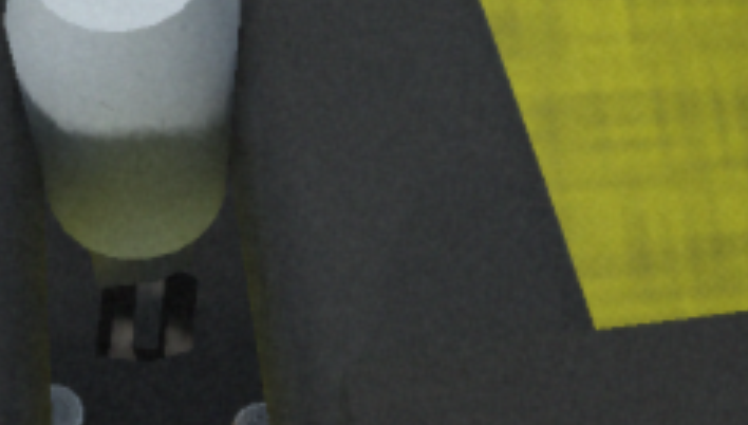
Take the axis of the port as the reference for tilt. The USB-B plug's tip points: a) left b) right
a
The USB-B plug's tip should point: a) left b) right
b
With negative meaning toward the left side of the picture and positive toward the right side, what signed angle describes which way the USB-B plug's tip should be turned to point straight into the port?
+2°
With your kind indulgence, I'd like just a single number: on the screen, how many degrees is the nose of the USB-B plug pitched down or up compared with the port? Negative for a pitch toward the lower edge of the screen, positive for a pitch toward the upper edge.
-4°
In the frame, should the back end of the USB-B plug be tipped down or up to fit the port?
down
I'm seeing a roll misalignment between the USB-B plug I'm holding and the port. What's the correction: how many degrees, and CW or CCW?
11° CW
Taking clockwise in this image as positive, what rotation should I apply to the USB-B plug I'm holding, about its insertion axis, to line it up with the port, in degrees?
+11°
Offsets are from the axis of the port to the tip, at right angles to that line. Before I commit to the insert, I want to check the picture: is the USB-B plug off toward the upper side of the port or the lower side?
It's off toward the upper side in the picture.
